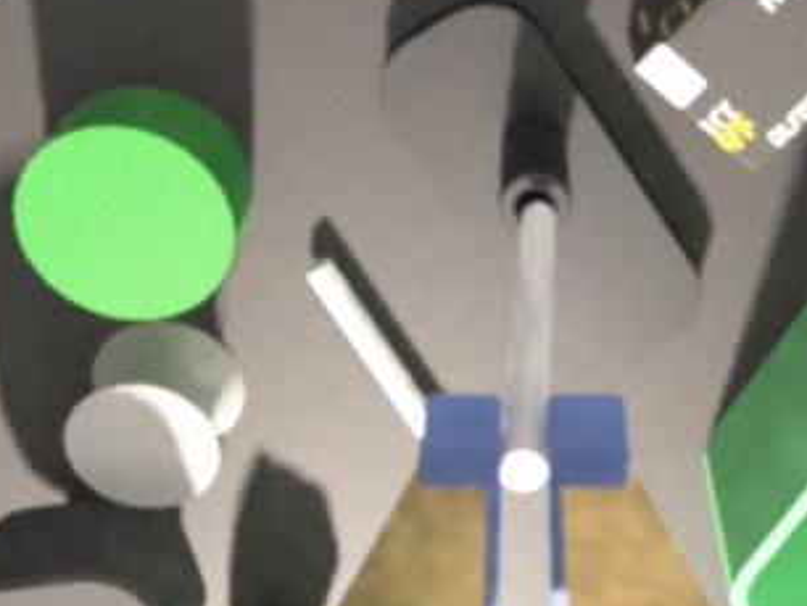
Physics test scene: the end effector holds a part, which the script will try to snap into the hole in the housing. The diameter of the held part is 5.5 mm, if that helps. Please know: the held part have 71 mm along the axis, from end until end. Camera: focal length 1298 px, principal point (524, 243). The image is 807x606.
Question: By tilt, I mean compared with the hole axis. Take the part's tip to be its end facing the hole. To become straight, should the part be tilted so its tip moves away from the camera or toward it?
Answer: It should be tilted so its tip moves toward the camera.

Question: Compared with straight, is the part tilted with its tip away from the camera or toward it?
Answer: It's tilted with its tip away from the camera.

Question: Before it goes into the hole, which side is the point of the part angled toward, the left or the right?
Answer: It's angled toward the right.
